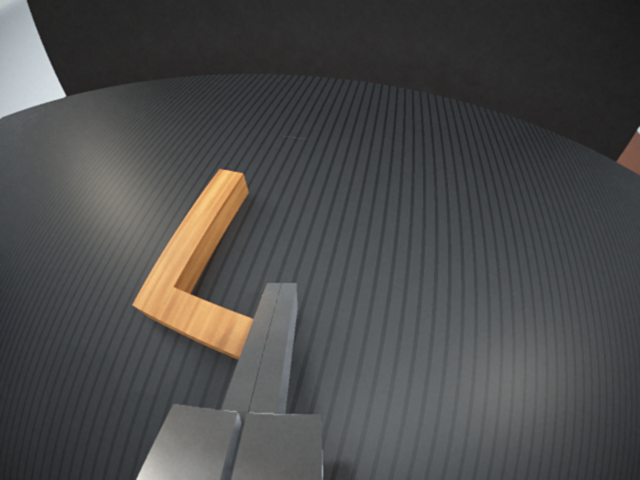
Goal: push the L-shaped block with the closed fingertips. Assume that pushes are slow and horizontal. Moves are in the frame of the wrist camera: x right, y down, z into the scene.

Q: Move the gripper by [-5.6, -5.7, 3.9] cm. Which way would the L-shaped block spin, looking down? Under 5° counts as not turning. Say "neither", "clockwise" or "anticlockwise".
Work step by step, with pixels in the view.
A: The push goes from [282, 294] to [206, 196].
In the view, it goes mostly up.
The center of mass is at [198, 265].
The push's line passes right of the center of mass.
Pushing up, right of the center of mass, turns it counterclockwise.
Answer: anticlockwise
